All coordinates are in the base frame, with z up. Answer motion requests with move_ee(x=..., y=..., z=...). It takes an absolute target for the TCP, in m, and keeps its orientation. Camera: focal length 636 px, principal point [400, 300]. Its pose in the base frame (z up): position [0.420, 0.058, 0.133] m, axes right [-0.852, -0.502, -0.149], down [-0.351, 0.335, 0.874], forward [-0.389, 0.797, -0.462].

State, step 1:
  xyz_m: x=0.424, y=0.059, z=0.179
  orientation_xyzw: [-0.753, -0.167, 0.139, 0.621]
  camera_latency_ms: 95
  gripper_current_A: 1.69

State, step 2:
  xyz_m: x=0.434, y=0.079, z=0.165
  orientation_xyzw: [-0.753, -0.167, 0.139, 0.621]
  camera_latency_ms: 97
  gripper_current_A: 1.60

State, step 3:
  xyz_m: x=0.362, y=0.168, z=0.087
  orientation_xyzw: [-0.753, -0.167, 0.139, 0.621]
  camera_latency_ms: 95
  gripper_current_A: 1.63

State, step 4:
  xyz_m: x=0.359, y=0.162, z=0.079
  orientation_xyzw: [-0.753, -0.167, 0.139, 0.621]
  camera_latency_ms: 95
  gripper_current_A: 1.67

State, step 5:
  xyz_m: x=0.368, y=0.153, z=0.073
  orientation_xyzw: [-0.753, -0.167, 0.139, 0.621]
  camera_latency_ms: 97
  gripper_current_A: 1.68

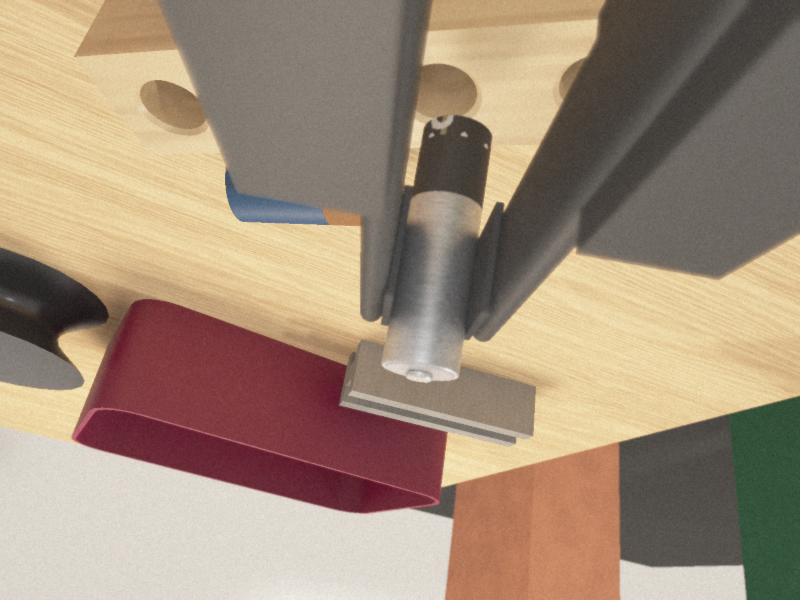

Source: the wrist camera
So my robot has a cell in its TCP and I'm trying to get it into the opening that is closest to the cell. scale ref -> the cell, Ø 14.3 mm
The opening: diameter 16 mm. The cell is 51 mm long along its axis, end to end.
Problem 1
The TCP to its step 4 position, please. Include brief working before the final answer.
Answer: Now at x=0.368, y=0.153, z=0.073
Move by x=-0.009, y=0.009, z=0.006
x: 0.368 - 0.009 = 0.359
y: 0.153 + 0.009 = 0.162
z: 0.073 + 0.006 = 0.079
=> move_ee(x=0.359, y=0.162, z=0.079)
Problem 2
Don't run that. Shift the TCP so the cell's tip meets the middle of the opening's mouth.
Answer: move_ee(x=0.371, y=0.157, z=0.062)
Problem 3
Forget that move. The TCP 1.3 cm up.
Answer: move_ee(x=0.368, y=0.153, z=0.086)
